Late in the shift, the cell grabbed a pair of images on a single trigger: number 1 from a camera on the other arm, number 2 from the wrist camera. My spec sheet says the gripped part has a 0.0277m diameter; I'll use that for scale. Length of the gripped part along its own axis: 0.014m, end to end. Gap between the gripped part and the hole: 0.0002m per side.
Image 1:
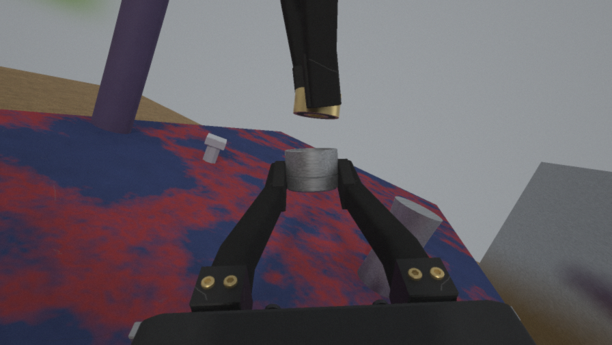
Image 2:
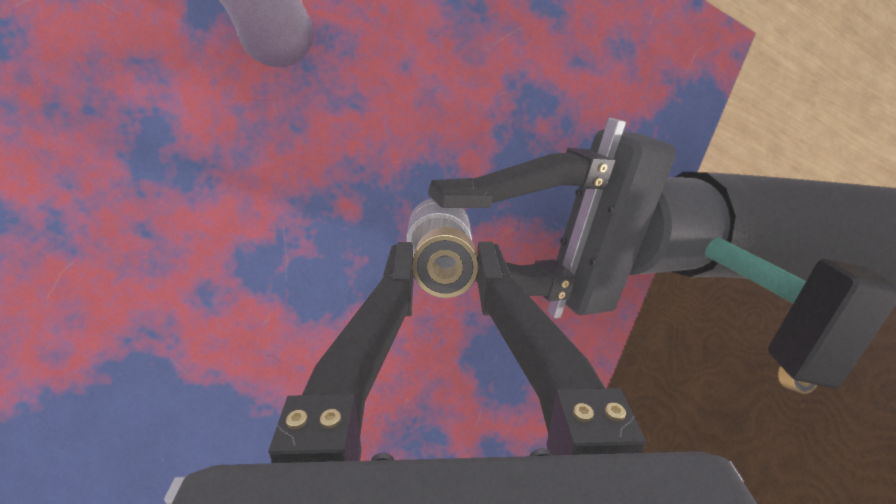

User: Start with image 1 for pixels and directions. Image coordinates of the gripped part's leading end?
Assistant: (316, 115)
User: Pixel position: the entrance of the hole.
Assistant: (311, 149)
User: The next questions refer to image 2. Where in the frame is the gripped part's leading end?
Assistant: (446, 257)
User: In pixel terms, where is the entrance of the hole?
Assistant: (439, 244)
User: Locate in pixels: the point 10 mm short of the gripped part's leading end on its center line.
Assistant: (445, 264)
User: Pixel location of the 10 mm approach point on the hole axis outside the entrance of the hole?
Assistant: (439, 253)
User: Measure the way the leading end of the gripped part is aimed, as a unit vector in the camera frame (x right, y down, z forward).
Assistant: [0.02, -0.29, 0.96]
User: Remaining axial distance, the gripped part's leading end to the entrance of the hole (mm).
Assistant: 20 mm
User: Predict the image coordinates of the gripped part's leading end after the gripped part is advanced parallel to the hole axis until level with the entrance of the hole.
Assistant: (445, 238)
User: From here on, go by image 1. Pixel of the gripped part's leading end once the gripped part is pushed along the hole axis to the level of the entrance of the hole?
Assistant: (316, 149)
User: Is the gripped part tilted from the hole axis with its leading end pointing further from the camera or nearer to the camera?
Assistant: nearer
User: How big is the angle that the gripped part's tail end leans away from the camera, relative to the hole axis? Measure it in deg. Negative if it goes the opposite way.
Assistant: 4
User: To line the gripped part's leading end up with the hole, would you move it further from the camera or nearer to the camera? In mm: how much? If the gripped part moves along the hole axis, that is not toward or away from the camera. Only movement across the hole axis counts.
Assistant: further, 2 mm
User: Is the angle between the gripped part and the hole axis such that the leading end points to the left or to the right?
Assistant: left
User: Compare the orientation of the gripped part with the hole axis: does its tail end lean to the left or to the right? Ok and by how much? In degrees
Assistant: right, 8°
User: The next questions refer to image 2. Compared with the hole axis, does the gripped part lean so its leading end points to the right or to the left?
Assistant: right
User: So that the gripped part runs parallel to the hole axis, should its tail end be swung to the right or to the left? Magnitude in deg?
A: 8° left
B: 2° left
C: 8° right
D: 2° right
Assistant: D
